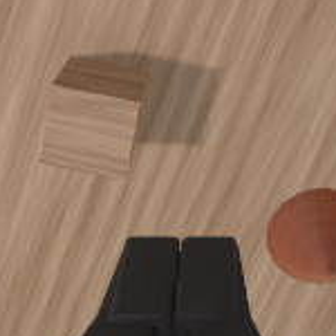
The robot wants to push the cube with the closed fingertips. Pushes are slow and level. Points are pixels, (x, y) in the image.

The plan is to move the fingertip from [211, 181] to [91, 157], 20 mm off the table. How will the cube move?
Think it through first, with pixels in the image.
In the image, it goes mostly left.
The center of mass is at [97, 116]. Projected to the push's height, it's at [94, 121].
The push's line passes below the center of mass.
Pushing left, below the center of mass, turns it clockwise.
Answer: It slides, and turns clockwise by about 50° (seen from above).
